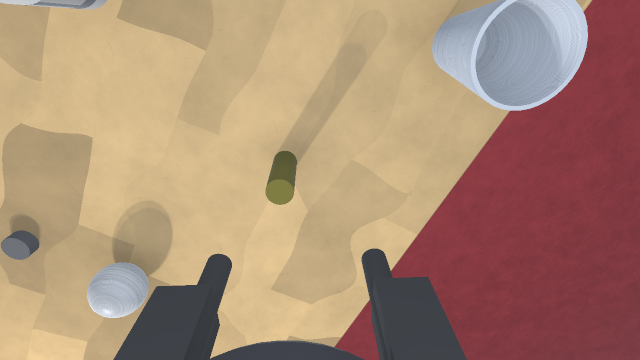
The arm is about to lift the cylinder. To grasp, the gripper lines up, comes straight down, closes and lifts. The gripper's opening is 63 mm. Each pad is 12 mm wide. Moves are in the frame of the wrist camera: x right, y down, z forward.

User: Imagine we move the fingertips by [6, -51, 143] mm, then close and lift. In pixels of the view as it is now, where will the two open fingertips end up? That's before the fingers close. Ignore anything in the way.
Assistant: [279, 168] and [348, 165]

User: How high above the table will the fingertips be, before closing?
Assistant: 30 mm

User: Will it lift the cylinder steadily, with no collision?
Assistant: No
